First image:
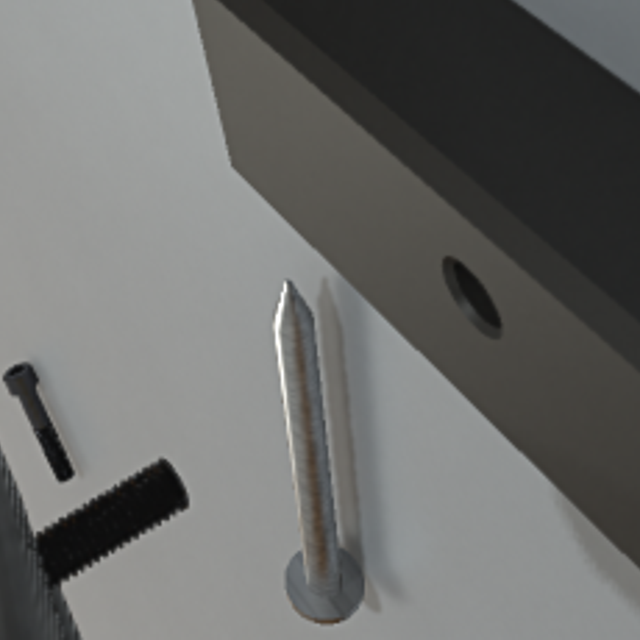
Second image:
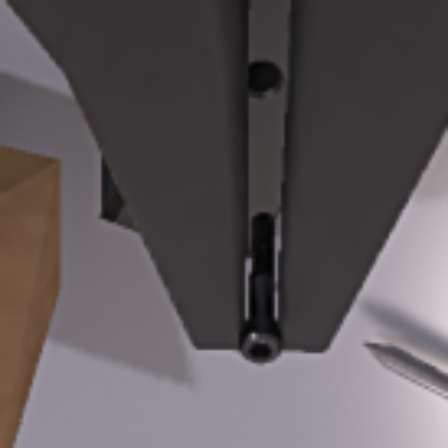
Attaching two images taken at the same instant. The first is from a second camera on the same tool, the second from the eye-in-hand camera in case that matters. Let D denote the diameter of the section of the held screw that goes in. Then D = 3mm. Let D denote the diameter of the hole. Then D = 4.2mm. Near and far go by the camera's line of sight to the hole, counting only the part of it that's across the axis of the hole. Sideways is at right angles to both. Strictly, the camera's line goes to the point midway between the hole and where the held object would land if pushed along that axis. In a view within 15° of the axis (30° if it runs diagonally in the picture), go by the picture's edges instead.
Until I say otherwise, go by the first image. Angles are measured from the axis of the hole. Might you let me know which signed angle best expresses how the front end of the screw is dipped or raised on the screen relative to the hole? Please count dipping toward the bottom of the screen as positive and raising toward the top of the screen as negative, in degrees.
+1.6°
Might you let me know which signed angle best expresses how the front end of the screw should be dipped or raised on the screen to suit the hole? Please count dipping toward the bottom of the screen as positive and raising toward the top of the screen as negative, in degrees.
-1.6°
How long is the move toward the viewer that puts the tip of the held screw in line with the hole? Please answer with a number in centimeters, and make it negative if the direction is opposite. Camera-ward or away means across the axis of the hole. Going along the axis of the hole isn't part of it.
+0.1
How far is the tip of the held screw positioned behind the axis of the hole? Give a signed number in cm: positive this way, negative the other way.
+0.1
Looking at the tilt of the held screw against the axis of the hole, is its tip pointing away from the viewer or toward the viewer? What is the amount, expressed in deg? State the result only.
away, 1.7 degrees
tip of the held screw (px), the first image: [175, 482]
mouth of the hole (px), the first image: [471, 298]
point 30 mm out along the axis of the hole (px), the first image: [19, 591]
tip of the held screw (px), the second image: [264, 222]
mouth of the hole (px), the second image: [261, 79]
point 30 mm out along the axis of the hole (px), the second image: [265, 292]
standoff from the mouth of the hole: 2.0 cm
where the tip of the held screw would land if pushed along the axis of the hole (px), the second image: [261, 85]
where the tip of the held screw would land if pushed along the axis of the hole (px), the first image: [465, 295]
